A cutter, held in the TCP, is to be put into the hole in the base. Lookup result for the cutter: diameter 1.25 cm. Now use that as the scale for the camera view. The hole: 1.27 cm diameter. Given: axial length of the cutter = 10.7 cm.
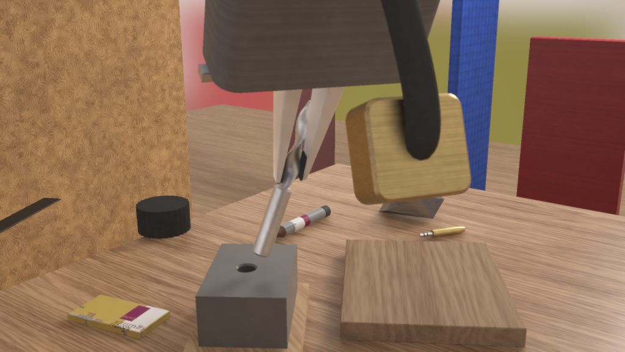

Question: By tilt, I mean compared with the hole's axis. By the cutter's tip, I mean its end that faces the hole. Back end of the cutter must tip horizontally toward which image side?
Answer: Left

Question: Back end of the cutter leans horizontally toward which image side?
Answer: Right

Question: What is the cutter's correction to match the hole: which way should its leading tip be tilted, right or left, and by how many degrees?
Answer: Right, 20 degrees

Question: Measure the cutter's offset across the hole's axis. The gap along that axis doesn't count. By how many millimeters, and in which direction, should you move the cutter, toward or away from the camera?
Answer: 6 mm away from the camera

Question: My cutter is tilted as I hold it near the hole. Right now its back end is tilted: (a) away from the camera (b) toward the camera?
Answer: a

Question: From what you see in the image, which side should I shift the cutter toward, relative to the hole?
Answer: The left

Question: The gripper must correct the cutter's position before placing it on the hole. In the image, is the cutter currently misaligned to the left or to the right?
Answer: To the right
